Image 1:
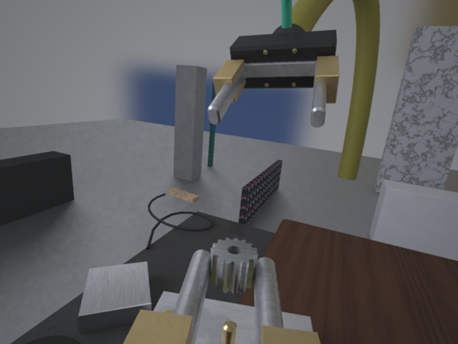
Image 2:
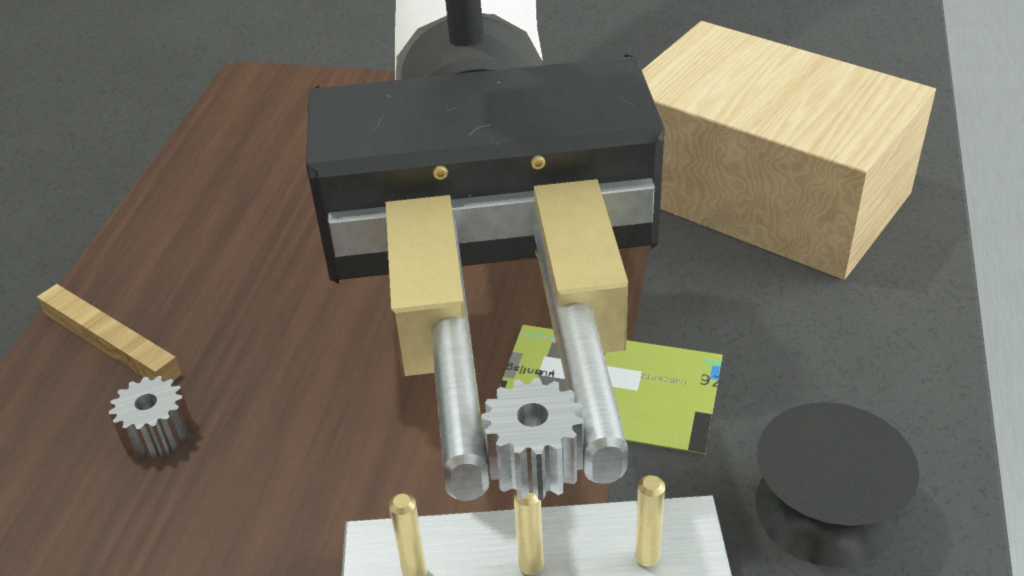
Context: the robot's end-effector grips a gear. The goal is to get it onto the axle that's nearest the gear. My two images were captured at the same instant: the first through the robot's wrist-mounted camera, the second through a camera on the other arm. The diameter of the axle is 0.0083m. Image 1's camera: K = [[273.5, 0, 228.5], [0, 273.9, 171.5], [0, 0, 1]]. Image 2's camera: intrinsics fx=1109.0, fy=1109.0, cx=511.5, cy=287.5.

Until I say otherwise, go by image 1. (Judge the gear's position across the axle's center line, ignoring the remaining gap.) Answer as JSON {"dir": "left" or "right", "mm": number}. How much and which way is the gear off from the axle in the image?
{"dir": "left", "mm": 2}
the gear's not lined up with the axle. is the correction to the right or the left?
to the right
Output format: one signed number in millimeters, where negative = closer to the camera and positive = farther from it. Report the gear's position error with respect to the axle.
9
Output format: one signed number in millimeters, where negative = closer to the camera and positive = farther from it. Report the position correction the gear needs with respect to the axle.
-9
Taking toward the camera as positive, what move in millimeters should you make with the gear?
9 mm
